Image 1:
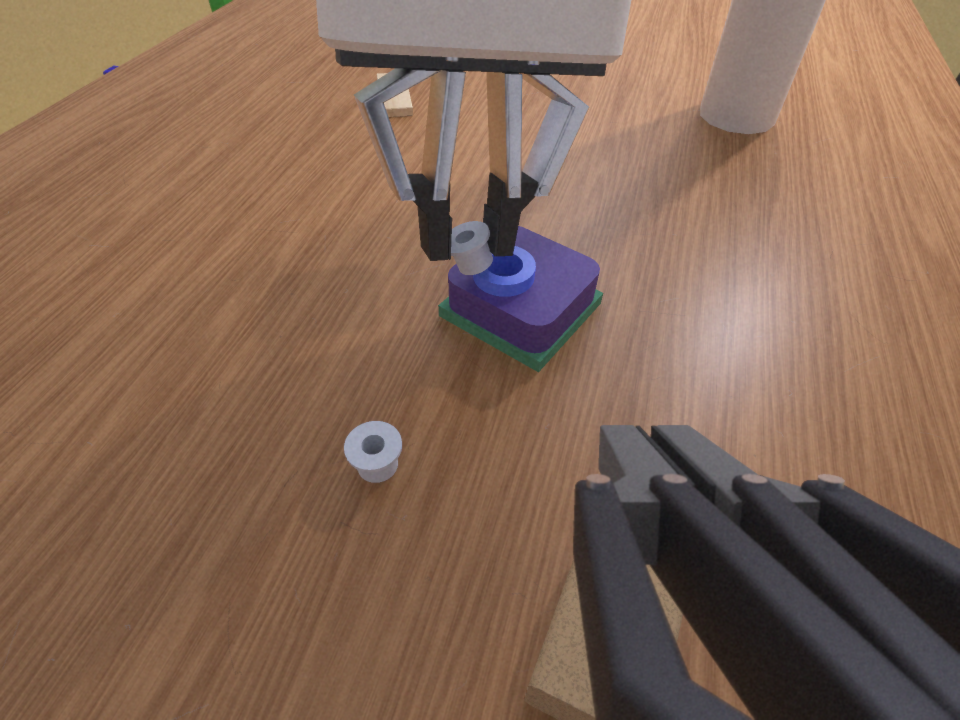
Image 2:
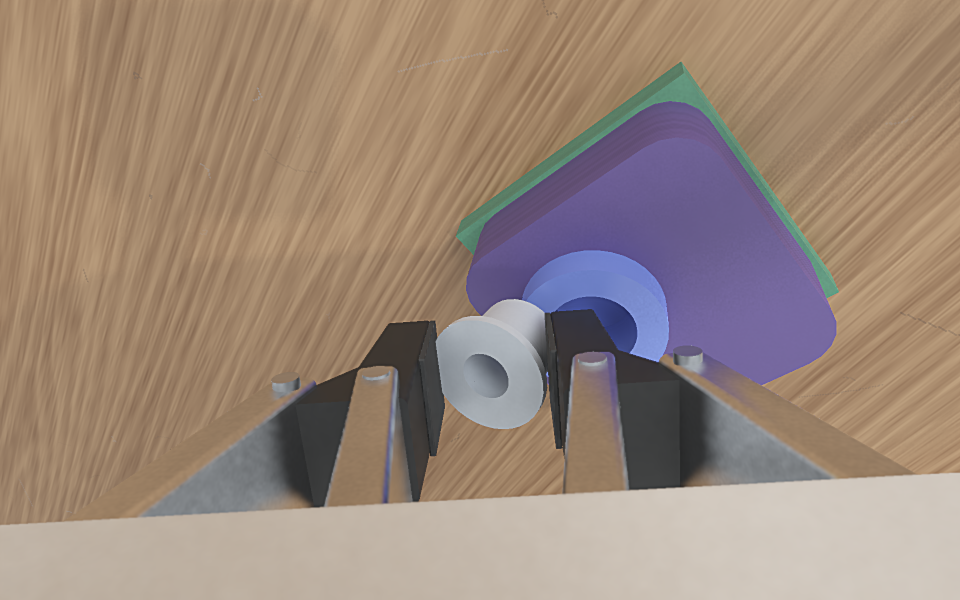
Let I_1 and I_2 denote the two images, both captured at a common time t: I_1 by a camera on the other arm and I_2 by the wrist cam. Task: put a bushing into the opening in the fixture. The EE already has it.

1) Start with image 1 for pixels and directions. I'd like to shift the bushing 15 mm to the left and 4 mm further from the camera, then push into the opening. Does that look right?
Not yet. That move goes the wrong way. Swing the bushing's tail end 19° to the right and 2° nearer to the camera, pivoting on its leading end. Shift the bushing 15 mm to the right and 4 mm further from the camera. Then push it straight in.
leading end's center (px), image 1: [475, 263]
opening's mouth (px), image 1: [504, 264]
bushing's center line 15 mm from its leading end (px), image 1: [466, 239]
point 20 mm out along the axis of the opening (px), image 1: [506, 232]
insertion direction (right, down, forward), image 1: [-0.01, 0.65, 0.76]
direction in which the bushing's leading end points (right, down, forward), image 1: [0.32, 0.65, 0.69]
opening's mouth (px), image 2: [591, 333]
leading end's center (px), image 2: [520, 337]
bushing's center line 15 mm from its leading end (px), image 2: [490, 371]
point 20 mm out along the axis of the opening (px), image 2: [589, 394]
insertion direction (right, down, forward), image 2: [0.15, -0.57, 0.81]
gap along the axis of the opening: 3 mm
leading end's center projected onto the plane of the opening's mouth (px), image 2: [522, 328]
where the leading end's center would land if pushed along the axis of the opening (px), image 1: [475, 268]
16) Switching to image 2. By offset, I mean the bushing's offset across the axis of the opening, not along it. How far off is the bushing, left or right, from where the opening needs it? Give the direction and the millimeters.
15 mm left
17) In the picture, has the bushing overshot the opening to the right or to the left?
It has overshot to the left.
